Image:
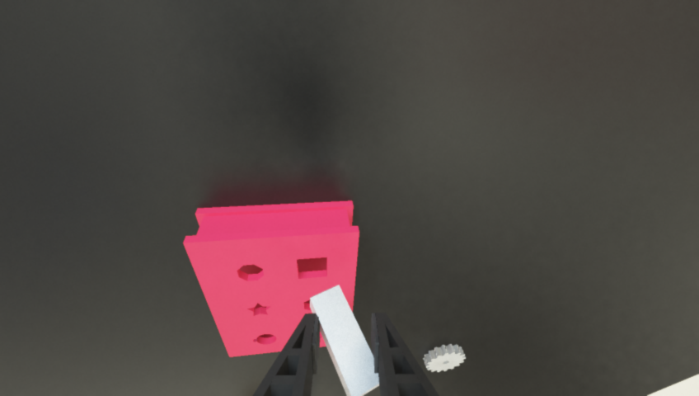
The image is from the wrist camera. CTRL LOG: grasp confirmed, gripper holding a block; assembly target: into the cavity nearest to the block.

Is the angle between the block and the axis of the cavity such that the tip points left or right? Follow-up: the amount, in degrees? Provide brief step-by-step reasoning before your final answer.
Tip at [323, 295]
30 mm back along its center line: [351, 356]
If it were straight, that would be at [328, 356]
The difference has a component of 23.8 px right
At about 2.32 px/mm, that's 23.8 / 2.32 = 10.3 mm
Its back end leans asin(10.3 / 30) = 20° that way, so its tip points left
So: Left, 20 degrees
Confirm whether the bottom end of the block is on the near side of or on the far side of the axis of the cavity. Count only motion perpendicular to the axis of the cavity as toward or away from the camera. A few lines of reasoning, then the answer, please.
Tip at [323, 295], cavity at [312, 268]
Gap along the axis ≈ 15.5 mm
Pushed straight in, it lands at [321, 270]
Its miss has a component of 2.9 px to the far side
Scale that way ≈ 1.24 px/mm
Offset = 2.9 / 1.24 = 2.3 mm
So: Far side
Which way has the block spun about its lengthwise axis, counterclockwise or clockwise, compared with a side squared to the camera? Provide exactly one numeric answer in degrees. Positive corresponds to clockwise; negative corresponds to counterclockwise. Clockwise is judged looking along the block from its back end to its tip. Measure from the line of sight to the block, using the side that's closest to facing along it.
9
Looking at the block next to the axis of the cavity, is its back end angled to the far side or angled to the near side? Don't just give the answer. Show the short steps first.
If it were straight, the block would be seen about 55° from end-on
It's seen about 75° from end-on
Its back end leans 75 - 55 = 20° to the far side, so its tip points to the near side
So: Far side
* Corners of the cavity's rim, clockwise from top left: [296, 259], [327, 257], [327, 276], [298, 278]
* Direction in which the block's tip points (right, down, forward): [-0.45, -0.76, 0.47]
